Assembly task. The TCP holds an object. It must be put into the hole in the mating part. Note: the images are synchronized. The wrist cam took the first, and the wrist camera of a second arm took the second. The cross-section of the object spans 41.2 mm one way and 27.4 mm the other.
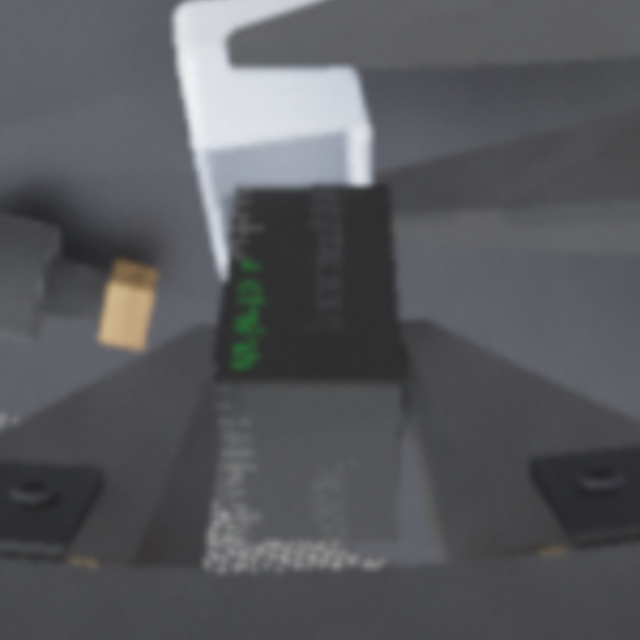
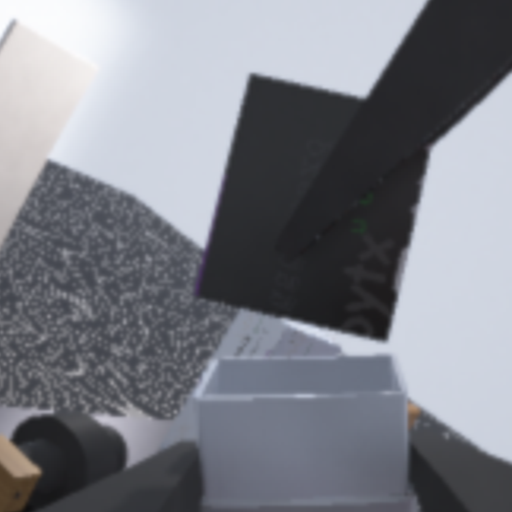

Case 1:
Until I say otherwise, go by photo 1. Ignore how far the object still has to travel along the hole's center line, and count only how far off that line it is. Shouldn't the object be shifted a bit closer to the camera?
Yes
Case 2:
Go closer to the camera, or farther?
Closer.
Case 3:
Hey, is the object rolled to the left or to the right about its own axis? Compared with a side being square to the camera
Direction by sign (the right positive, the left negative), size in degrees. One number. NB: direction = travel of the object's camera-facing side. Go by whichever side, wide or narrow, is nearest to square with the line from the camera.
-3
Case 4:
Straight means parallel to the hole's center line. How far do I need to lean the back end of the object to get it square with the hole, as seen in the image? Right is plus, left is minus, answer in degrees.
8°
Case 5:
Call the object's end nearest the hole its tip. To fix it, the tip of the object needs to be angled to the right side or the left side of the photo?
It needs to be angled to the left side.
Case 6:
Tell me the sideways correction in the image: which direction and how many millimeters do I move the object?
Left, 3 mm
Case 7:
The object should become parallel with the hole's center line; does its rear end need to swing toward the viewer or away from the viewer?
away
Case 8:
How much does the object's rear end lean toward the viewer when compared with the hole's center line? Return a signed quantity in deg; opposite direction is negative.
+16
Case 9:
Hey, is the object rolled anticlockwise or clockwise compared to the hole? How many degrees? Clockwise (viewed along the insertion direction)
clockwise, 2°
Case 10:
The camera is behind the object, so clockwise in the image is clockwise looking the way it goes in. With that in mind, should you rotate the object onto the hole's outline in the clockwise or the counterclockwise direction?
Rotate it in the counterclockwise direction.
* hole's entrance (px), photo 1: (290, 209)
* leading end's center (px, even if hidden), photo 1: (316, 269)
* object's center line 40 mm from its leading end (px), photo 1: (312, 430)
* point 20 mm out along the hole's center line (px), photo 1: (305, 293)
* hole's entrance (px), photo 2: (302, 375)
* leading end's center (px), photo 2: (294, 317)
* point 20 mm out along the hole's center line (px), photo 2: (298, 289)
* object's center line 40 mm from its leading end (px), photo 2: (335, 143)
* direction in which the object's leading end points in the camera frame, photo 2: [-0.23, 0.97, -0.12]
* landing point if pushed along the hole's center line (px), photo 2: (297, 378)
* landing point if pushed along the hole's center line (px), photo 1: (304, 210)
